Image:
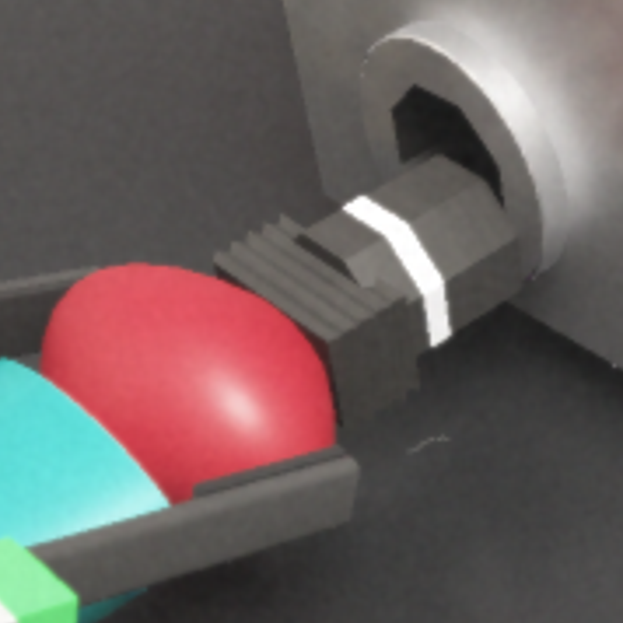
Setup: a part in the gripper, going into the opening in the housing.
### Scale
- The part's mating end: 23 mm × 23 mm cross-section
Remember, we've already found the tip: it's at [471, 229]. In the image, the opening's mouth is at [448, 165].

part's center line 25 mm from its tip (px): [339, 307]
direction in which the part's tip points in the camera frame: [0.71, -0.51, 0.49]
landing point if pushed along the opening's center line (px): [472, 228]
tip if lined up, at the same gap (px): [446, 166]

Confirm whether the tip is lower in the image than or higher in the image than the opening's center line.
lower

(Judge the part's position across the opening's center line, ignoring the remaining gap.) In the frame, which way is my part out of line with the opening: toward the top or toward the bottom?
bottom

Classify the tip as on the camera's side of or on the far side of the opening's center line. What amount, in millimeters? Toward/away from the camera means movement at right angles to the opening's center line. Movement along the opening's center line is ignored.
far side, 3.4 mm

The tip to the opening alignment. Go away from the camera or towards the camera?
towards

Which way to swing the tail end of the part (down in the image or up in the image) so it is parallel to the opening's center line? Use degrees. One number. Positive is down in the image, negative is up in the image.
0
